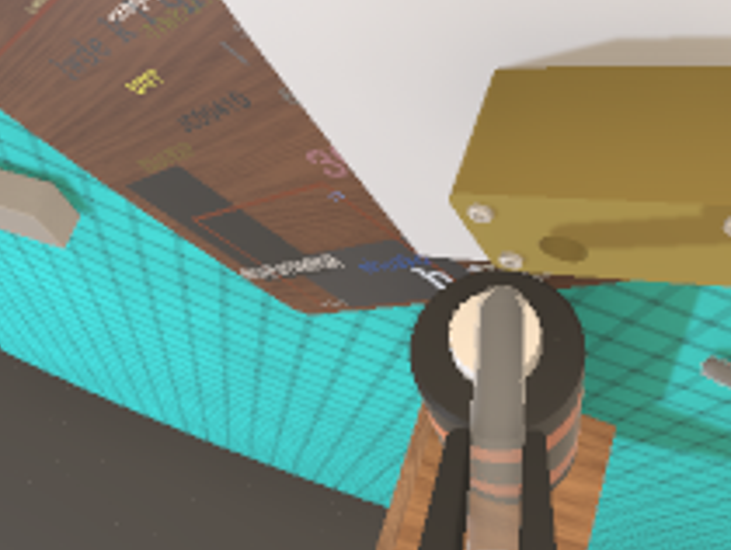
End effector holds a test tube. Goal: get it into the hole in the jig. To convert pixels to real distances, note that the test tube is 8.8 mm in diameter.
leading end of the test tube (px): [502, 288]
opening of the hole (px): [563, 249]
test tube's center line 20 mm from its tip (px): [498, 391]
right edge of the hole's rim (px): [588, 256]
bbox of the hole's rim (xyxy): [538, 235, 588, 262]
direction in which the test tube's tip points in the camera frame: [0.00, -0.82, 0.58]
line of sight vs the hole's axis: 63°
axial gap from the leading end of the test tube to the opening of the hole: 9.8 mm
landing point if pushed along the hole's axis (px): [516, 241]

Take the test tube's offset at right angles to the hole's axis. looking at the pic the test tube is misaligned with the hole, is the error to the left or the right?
to the left

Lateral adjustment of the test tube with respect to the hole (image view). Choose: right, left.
Right

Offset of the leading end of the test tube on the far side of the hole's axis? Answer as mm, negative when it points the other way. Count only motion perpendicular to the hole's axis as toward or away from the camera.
2.3

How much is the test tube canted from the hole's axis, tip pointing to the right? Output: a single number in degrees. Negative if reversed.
-13

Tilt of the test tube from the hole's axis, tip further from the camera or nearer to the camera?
further
